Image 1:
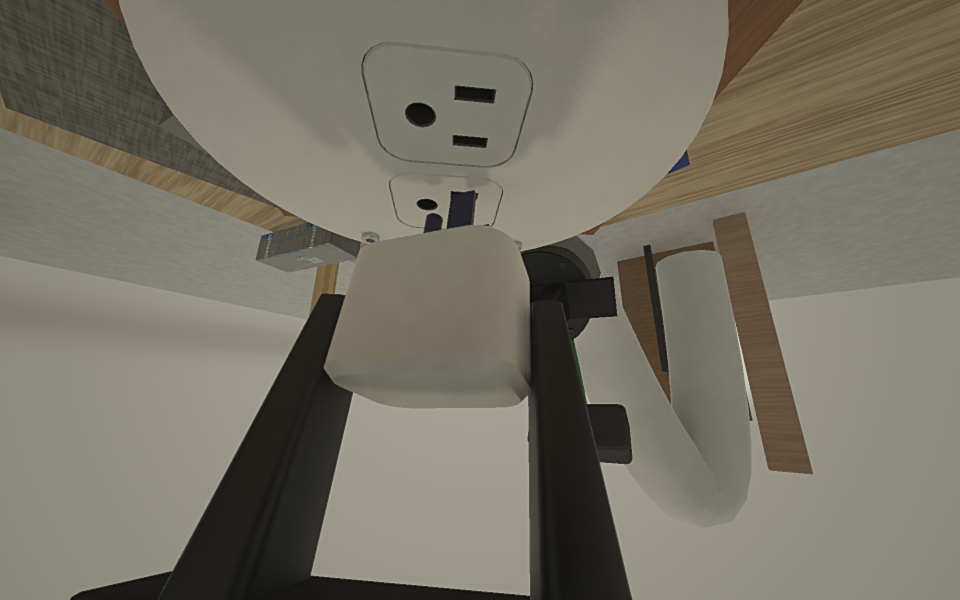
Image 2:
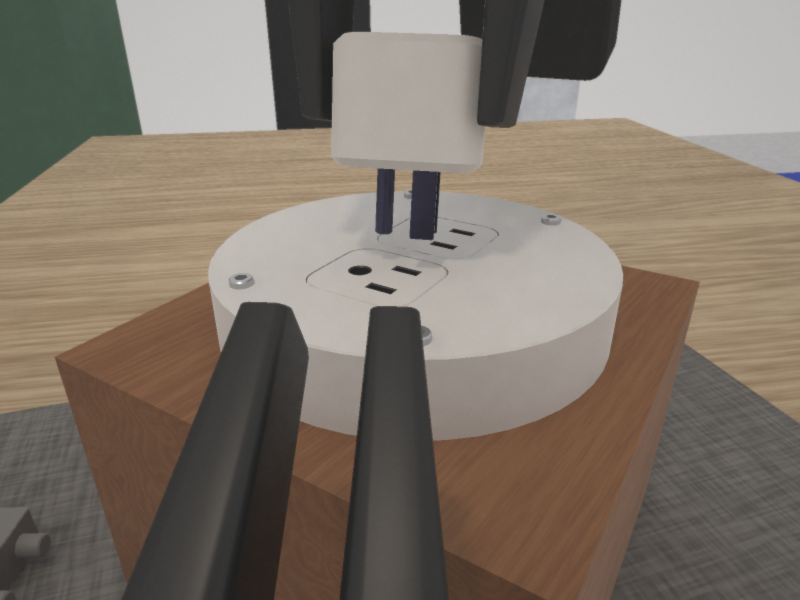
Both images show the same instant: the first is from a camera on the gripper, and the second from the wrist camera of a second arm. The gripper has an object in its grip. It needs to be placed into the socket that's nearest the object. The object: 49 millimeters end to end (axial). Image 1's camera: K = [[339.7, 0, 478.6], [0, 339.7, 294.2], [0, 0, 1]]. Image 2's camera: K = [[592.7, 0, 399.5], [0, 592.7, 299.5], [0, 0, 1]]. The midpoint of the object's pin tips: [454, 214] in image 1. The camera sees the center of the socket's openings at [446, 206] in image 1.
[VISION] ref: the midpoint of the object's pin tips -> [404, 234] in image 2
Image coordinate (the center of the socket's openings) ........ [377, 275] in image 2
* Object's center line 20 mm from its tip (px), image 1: [446, 274]
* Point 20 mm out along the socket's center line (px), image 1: [443, 265]
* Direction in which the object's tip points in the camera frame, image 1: [0.06, -0.86, 0.51]
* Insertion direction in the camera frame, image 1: [0.01, -0.95, 0.31]
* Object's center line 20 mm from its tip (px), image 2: [408, 159]
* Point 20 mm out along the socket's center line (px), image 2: [376, 203]
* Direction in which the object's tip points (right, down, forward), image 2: [-0.05, 0.97, 0.25]
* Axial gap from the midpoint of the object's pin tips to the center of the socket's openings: 8.7 mm
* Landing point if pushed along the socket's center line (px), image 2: [404, 263]
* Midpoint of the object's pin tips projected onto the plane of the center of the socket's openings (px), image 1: [455, 187]
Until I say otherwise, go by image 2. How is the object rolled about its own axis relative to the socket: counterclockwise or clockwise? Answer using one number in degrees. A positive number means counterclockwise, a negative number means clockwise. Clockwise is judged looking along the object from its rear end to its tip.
24
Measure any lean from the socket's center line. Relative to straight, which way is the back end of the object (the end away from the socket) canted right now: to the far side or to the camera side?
Far side
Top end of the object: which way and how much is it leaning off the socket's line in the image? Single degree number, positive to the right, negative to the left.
3°
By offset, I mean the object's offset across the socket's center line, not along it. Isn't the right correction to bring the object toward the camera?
Yes
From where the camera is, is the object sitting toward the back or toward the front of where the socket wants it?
back
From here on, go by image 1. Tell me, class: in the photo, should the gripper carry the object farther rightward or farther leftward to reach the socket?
It should carry it farther leftward.
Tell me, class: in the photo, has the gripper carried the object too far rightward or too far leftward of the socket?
It has carried it too far rightward.
